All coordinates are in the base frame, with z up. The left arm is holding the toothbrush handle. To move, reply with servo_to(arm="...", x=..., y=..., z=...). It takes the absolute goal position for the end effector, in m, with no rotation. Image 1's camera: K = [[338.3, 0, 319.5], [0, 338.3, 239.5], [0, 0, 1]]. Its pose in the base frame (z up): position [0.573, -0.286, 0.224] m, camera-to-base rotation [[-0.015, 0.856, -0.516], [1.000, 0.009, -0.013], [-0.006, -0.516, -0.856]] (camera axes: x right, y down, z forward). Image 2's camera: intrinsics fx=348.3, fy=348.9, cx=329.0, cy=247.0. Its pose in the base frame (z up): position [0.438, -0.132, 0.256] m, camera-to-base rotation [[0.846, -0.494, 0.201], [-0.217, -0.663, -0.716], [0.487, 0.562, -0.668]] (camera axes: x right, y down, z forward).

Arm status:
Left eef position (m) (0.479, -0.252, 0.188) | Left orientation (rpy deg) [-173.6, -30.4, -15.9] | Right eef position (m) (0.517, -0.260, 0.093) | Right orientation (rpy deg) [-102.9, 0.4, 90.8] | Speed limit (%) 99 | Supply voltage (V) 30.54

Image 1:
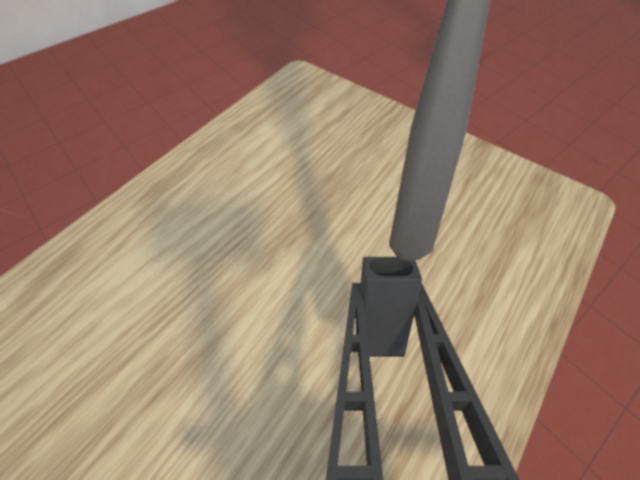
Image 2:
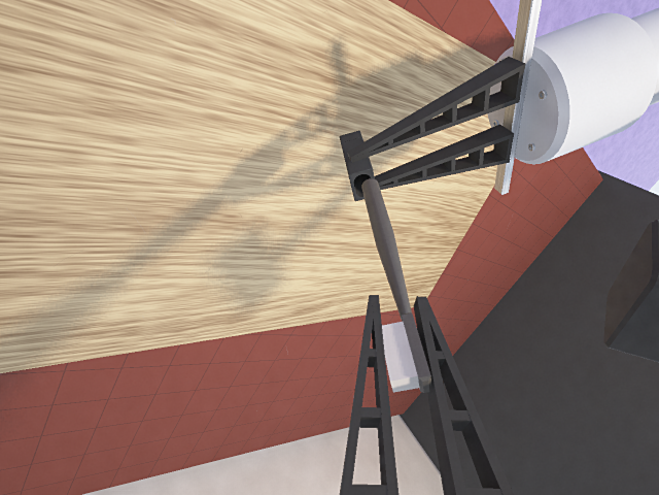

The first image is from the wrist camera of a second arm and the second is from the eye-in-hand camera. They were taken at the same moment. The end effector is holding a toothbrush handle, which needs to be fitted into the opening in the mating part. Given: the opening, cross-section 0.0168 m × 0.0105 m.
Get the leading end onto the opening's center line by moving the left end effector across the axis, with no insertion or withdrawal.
servo_to(arm="left", x=0.476, y=-0.257, z=0.187)

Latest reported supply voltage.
30.54 V
